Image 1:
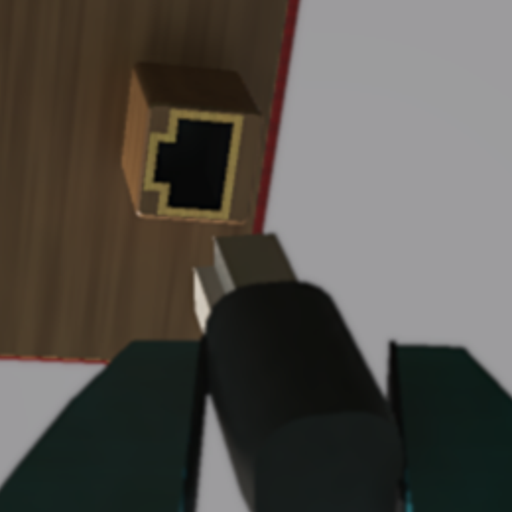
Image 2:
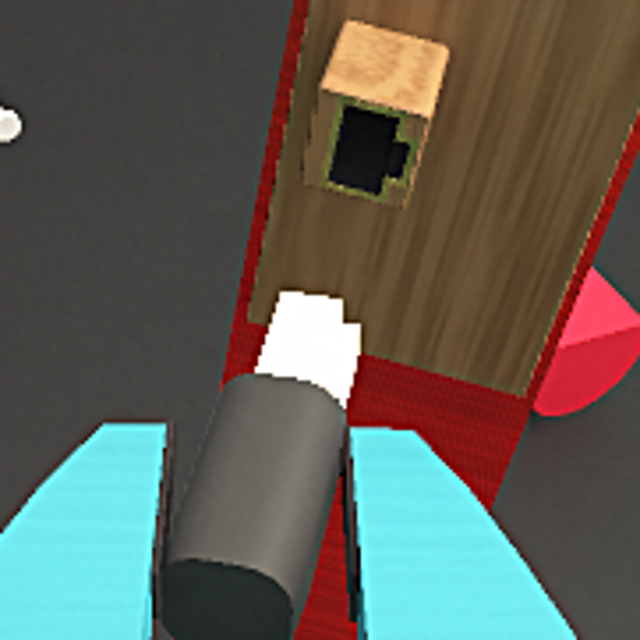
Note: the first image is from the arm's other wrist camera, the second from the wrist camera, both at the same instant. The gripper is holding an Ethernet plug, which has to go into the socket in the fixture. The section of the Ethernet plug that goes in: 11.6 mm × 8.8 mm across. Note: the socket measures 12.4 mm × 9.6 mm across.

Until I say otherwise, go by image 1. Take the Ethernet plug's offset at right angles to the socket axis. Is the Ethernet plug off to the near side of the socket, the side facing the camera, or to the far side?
near
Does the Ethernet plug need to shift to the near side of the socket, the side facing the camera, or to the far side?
far
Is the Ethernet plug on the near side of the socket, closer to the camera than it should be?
Yes
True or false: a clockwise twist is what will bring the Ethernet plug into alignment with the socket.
True
